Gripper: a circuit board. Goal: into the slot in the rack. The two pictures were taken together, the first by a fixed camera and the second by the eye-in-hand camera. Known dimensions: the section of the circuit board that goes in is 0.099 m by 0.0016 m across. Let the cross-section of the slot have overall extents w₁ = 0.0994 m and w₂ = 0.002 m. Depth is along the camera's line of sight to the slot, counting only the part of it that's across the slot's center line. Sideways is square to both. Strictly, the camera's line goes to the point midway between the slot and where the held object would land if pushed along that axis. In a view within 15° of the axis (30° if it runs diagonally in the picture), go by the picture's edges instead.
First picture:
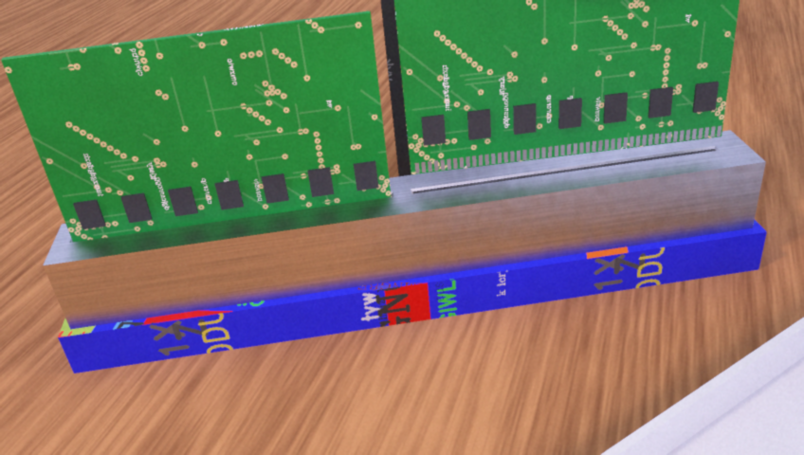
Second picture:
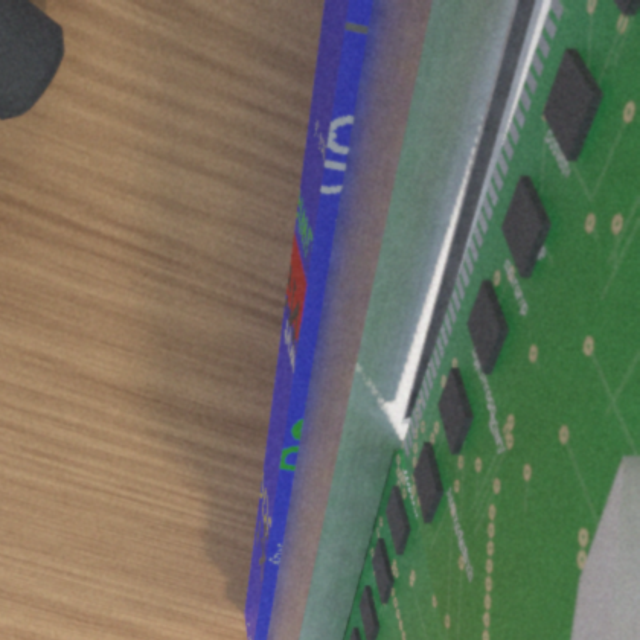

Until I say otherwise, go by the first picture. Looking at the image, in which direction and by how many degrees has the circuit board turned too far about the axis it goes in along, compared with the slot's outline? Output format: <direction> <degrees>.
clockwise 2

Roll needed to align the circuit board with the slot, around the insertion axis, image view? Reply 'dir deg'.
ccw 2

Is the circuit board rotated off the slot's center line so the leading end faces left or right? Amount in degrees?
Right, 1°

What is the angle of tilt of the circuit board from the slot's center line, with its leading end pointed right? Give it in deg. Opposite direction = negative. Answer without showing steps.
1

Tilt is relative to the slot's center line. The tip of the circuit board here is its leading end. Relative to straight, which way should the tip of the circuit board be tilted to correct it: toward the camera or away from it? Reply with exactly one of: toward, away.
away

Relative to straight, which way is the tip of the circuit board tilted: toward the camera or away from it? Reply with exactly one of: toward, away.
toward
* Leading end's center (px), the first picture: x=566, y=154
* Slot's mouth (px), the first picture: x=566, y=169
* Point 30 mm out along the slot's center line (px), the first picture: x=569, y=81
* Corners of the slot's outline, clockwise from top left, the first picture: x=419, y=188, x=707, y=147, x=710, y=150, x=420, y=191
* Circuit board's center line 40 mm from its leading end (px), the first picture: x=569, y=30
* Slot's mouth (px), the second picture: x=492, y=133
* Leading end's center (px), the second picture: x=504, y=157
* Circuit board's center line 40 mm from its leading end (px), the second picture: x=607, y=395
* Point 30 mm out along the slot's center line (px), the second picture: x=573, y=288
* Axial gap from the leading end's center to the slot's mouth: 5.3 mm
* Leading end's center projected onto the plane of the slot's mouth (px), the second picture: x=492, y=133
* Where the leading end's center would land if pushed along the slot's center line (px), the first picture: x=566, y=169
